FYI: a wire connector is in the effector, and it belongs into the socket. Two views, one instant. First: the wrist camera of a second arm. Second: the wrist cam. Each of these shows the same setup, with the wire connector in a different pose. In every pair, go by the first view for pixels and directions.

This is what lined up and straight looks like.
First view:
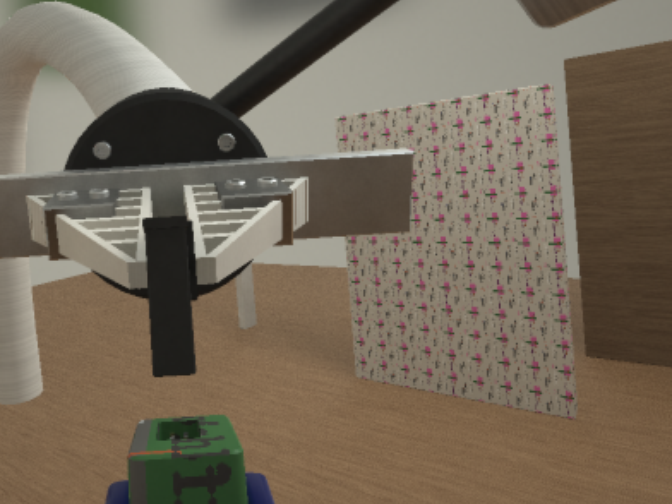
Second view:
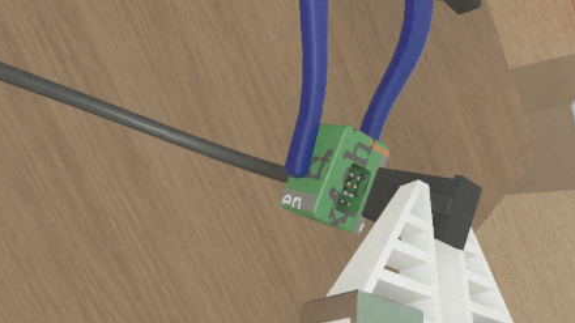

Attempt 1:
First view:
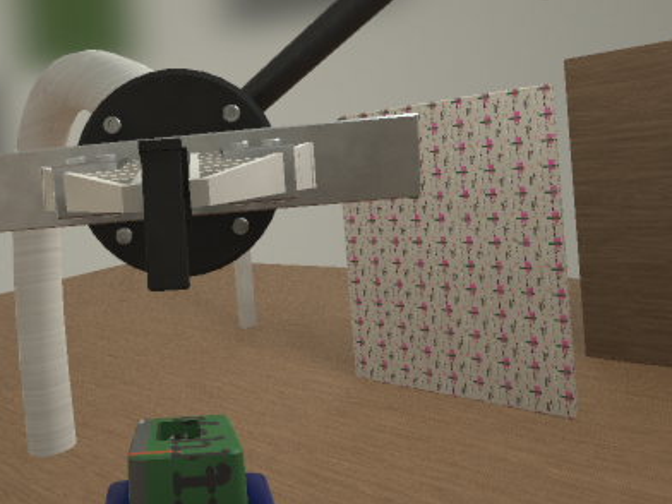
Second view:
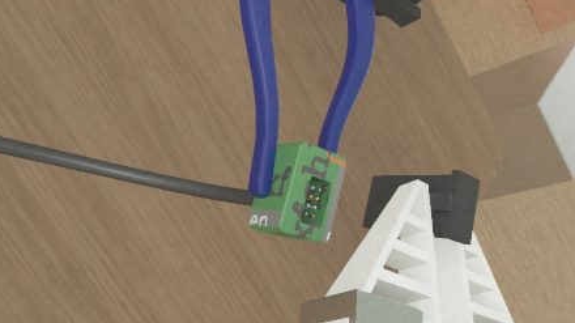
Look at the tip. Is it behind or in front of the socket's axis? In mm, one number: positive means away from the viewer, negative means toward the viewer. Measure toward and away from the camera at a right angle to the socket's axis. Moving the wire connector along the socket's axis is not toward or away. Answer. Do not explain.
0.0

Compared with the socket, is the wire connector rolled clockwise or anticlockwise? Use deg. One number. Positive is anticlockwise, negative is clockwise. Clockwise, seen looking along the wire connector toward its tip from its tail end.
0

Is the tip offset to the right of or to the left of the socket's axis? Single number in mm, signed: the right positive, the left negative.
0.0

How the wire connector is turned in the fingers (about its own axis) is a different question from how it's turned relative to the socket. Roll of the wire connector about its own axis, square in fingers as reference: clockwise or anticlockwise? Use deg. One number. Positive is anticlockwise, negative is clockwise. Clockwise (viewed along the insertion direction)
4

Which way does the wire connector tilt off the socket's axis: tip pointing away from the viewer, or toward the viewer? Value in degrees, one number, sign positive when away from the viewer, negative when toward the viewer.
0

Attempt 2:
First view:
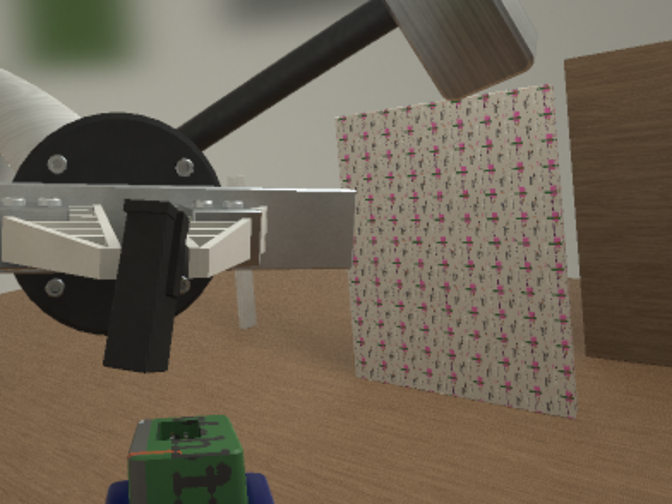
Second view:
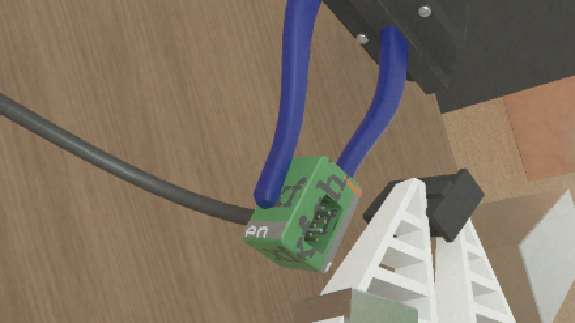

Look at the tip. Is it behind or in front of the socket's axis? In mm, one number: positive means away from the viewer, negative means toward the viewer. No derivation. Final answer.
-8.1

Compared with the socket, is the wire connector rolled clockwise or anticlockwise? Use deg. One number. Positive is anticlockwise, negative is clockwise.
-15

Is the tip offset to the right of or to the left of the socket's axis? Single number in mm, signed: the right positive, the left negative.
-6.6

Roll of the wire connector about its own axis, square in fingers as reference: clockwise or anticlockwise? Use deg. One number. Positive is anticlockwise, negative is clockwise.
-28

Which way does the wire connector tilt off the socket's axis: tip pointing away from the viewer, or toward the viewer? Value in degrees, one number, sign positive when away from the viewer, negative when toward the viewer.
-3

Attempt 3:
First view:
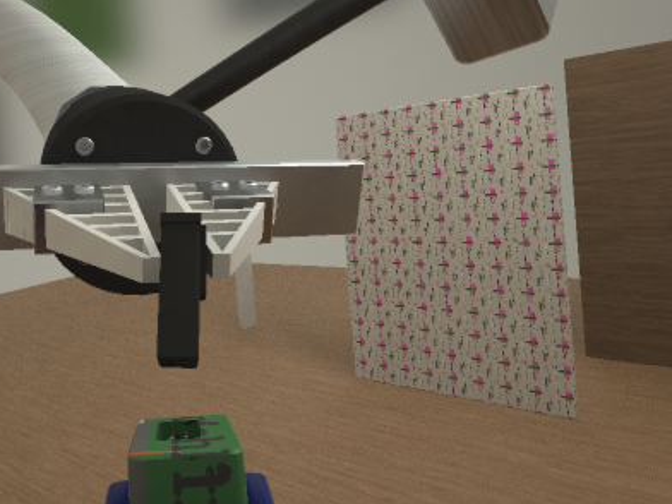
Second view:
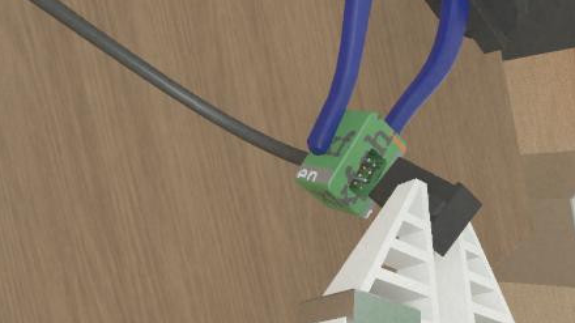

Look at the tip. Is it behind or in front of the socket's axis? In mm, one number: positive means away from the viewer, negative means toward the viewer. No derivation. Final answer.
1.3

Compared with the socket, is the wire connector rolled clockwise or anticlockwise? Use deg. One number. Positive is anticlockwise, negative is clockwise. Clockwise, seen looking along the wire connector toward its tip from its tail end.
-1

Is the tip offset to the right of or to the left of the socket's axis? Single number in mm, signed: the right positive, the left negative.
0.7

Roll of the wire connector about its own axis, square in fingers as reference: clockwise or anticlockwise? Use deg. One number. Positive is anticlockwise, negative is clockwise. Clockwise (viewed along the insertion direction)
-12

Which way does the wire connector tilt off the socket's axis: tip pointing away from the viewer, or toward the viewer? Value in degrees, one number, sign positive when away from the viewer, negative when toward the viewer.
-14

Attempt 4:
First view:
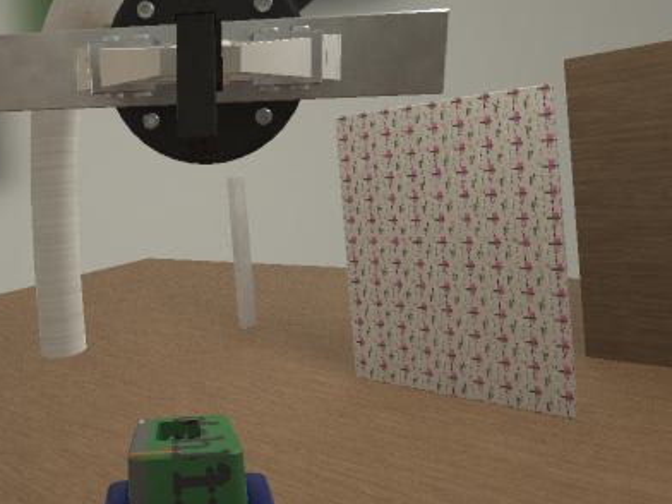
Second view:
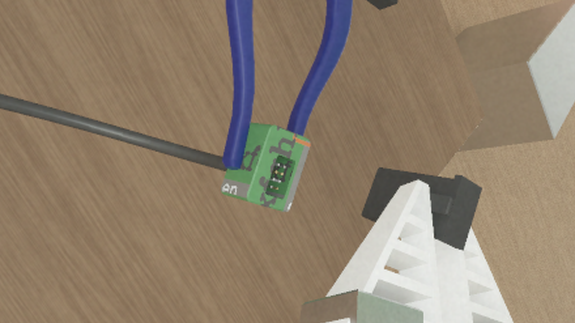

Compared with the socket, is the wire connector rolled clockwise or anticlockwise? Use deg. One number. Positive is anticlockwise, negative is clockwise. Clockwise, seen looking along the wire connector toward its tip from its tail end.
-5

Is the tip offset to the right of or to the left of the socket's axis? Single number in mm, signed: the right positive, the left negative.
7.5

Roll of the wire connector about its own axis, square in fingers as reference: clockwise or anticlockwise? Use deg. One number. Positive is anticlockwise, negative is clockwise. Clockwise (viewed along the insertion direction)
0

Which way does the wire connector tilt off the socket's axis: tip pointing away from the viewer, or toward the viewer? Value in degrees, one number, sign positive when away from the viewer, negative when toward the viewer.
0

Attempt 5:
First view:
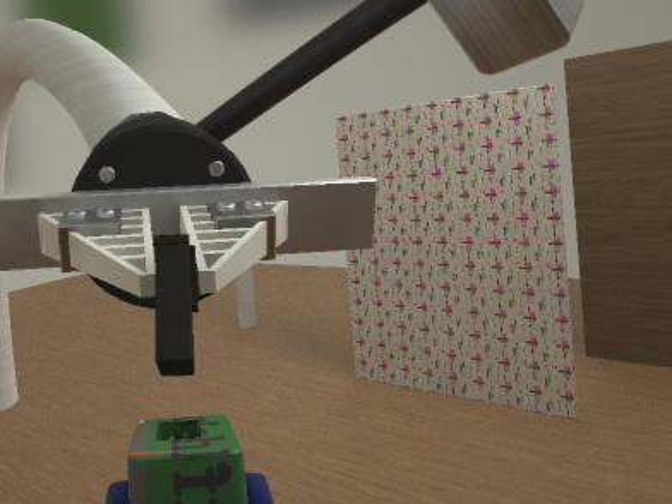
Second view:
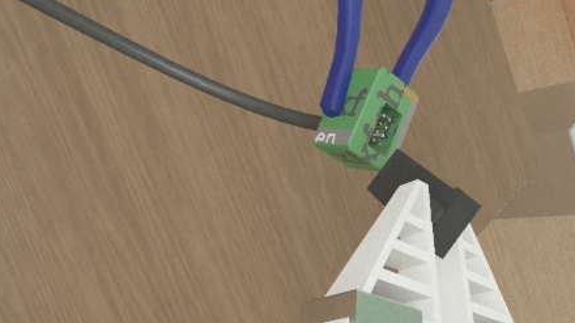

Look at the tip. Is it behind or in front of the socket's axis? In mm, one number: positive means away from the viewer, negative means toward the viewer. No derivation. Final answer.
12.6

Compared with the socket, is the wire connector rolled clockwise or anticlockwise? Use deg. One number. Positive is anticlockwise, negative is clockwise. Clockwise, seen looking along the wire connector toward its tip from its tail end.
-2

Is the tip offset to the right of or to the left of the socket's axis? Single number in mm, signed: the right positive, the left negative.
0.3

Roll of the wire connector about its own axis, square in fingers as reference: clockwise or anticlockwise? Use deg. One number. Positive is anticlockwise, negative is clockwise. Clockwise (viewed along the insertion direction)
-5

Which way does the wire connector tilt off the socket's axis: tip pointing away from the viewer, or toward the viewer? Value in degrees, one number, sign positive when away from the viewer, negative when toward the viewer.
-21
